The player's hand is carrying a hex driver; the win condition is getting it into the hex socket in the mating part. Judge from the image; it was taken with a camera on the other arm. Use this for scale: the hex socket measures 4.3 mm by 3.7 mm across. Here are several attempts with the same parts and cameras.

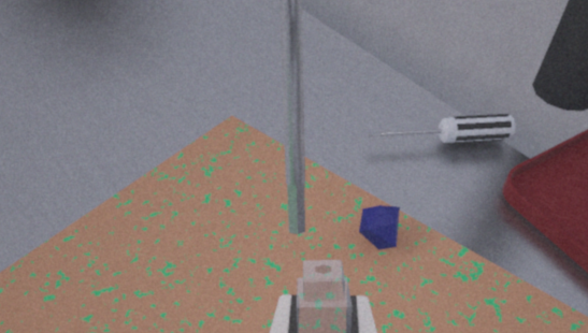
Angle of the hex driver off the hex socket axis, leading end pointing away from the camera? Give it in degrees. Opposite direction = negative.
-1
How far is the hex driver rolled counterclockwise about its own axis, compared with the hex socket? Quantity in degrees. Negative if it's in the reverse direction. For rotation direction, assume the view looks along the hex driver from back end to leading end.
+5
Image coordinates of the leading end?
(296,231)
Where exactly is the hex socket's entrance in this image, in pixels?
(323,269)
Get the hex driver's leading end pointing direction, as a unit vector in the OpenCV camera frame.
[-0.01, 0.90, 0.44]
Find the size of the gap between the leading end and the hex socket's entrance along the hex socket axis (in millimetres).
12.0 mm

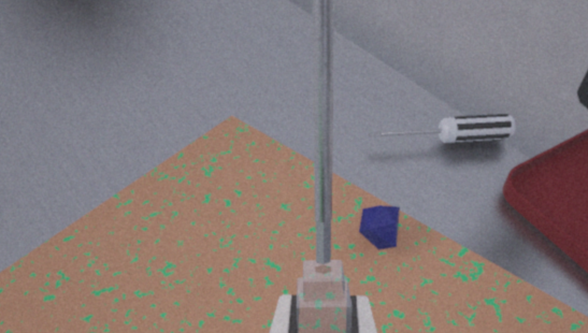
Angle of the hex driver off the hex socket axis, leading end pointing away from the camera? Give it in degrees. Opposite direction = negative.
0
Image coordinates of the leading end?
(323,261)
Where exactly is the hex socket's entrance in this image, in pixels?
(323,269)
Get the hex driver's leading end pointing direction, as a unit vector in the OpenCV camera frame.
[-0.01, 0.89, 0.45]
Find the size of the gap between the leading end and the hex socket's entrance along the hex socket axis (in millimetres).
2.0 mm

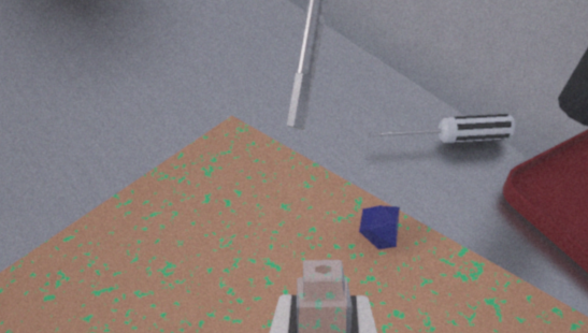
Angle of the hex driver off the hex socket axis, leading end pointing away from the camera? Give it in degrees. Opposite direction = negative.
-14
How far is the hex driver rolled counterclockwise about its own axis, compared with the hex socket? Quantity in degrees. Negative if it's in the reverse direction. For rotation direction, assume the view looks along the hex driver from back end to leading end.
-15
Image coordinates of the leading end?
(295,128)
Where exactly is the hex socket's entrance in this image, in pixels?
(323,269)
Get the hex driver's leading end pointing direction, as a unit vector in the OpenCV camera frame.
[-0.20, 0.96, 0.21]
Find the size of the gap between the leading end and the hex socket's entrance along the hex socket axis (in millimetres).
30.0 mm

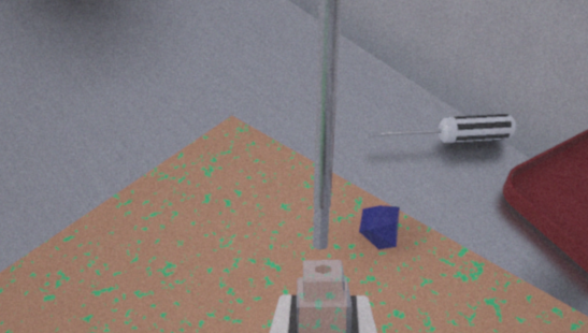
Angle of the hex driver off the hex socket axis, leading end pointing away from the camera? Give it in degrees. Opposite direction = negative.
+6
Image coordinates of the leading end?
(320,246)
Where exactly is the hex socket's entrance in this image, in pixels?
(323,269)
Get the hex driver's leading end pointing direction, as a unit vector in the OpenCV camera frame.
[-0.05, 0.84, 0.54]
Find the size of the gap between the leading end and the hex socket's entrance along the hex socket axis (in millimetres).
5.1 mm

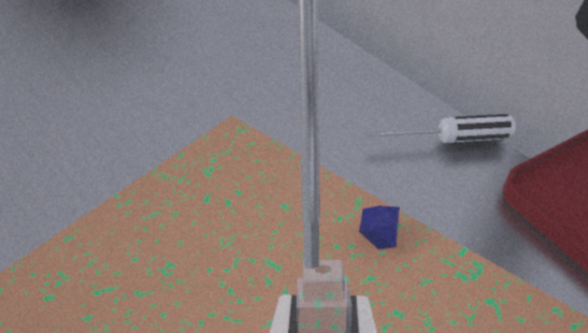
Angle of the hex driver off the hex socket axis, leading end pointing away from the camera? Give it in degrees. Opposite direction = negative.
-9
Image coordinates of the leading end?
(312,266)
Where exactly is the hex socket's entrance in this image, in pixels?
(323,269)
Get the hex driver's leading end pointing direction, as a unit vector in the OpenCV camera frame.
[0.00, 0.95, 0.31]
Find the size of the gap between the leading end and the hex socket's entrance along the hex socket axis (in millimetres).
3.1 mm

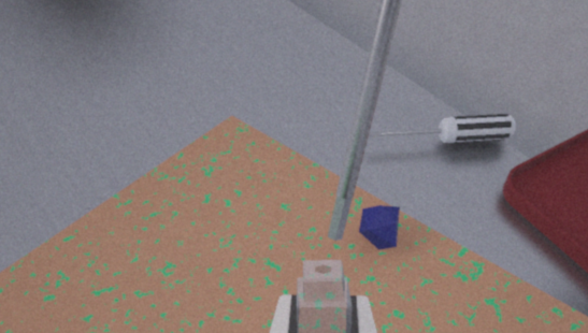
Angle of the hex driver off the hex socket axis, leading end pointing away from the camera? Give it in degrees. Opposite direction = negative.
+2
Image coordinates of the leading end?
(334,237)
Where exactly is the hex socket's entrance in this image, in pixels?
(323,269)
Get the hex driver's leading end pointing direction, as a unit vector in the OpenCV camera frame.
[-0.21, 0.85, 0.48]
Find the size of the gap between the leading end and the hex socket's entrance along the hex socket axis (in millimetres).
6.7 mm

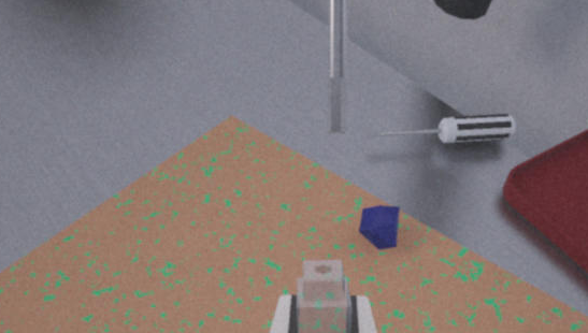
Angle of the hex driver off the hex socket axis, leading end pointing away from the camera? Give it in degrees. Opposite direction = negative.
-13
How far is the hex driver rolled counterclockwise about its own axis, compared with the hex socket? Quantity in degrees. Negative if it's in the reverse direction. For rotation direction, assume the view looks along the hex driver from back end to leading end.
+19
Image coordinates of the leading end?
(336,133)
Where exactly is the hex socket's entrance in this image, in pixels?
(323,269)
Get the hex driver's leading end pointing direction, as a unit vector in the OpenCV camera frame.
[-0.01, 0.97, 0.24]
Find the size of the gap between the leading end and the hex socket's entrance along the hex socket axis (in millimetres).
29.5 mm

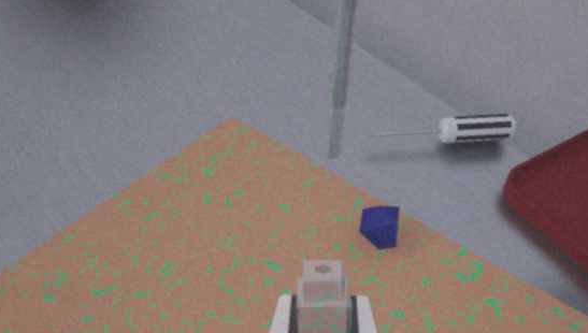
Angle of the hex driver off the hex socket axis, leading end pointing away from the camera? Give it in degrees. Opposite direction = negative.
+6
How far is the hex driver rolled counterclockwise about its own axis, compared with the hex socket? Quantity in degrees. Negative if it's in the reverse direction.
-18
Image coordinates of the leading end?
(330,156)
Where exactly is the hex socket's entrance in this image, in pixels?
(323,269)
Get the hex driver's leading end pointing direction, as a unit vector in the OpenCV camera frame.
[-0.11, 0.83, 0.54]
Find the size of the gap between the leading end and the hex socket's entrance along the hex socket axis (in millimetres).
25.3 mm
